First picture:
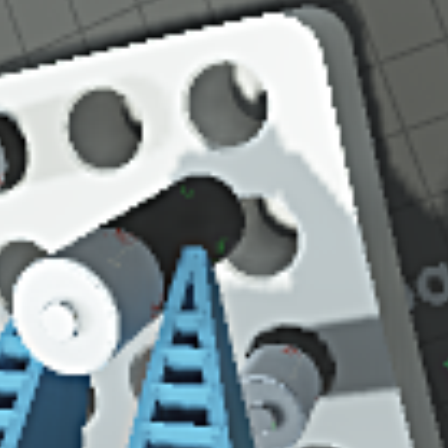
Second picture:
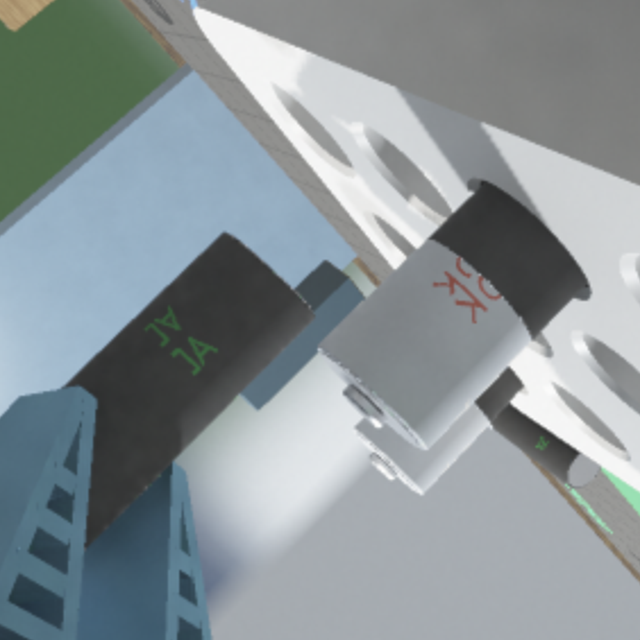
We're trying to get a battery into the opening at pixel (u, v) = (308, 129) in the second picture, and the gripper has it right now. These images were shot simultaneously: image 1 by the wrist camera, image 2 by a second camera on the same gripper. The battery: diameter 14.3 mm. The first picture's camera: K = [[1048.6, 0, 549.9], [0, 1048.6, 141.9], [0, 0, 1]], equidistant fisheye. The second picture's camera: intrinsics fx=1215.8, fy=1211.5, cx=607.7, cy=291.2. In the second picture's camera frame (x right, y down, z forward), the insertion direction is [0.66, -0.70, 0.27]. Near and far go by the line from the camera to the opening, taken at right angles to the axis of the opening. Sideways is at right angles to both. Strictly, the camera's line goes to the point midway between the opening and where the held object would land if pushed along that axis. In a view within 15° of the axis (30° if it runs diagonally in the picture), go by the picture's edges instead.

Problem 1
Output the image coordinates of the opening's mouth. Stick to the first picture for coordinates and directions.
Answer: (226, 104)
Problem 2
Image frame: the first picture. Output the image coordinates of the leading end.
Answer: (203, 217)
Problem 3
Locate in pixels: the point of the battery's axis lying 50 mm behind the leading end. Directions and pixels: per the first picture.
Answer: (63, 318)
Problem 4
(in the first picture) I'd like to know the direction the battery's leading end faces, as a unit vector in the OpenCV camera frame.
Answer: [0.02, -0.17, 0.99]
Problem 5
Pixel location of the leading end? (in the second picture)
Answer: (271, 273)
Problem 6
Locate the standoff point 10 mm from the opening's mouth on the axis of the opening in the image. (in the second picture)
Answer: (249, 182)
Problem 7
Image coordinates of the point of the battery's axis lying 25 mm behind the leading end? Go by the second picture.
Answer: (109, 433)
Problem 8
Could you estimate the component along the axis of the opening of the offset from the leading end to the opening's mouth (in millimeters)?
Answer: 17.2 mm
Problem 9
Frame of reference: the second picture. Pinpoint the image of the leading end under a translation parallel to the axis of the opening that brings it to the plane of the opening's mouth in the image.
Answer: (377, 173)
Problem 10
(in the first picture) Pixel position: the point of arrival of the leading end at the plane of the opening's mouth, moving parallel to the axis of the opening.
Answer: (233, 193)
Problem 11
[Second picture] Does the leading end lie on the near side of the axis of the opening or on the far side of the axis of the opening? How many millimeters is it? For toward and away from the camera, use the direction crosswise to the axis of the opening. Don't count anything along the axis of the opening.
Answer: near side, 12.3 mm
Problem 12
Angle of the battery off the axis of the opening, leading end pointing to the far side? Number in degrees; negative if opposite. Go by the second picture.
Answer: -2
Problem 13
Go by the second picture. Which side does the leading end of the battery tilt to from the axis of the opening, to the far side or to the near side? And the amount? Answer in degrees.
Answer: near side, 2°
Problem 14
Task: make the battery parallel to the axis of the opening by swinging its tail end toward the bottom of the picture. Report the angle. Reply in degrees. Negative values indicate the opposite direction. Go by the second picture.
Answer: -1
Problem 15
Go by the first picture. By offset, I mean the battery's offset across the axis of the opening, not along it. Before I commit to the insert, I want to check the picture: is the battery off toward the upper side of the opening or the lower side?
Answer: It's off toward the lower side in the picture.
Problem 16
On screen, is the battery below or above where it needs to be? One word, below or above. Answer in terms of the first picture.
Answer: below
